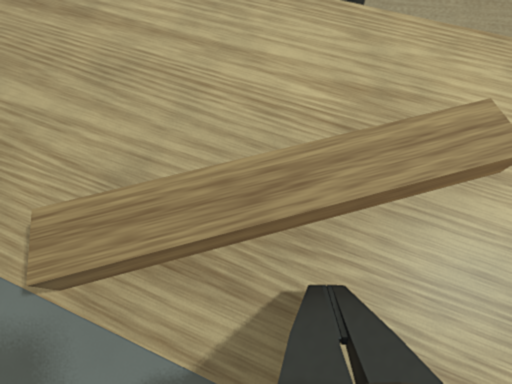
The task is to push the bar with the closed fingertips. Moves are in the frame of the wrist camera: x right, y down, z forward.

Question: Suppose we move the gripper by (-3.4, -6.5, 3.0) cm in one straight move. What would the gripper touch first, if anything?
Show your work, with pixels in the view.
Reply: Path of the gripper's tip: (325, 287) to (257, 163)
Height above the table: 1.5 cm to 1.5 cm
After 3.6 cm, a finger hits the bar at (275, 223).
Answer: The bar

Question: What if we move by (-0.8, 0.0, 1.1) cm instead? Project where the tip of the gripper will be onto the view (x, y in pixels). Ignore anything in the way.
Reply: (305, 280)

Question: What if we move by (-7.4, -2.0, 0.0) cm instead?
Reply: (176, 247)
